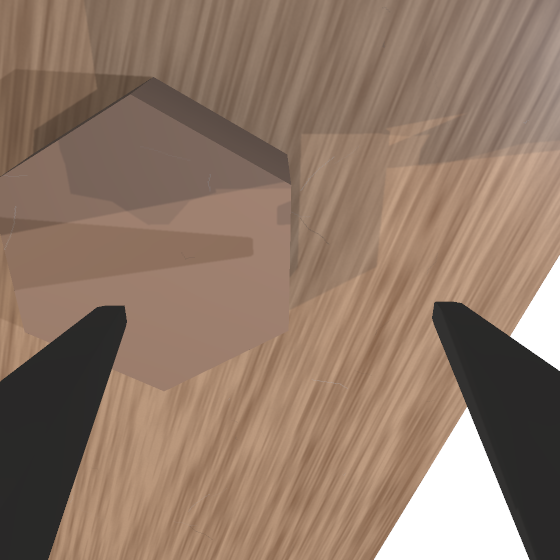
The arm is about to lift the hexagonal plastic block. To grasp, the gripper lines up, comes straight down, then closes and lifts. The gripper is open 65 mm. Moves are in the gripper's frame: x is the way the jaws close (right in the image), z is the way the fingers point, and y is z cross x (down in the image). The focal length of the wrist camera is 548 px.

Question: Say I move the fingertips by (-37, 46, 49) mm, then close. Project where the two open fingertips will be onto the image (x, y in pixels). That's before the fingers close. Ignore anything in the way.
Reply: (63, 357) and (261, 354)

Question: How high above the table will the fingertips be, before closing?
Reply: 16 mm

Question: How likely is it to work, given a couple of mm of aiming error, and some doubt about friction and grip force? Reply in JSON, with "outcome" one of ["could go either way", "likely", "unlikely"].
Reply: {"outcome": "unlikely"}
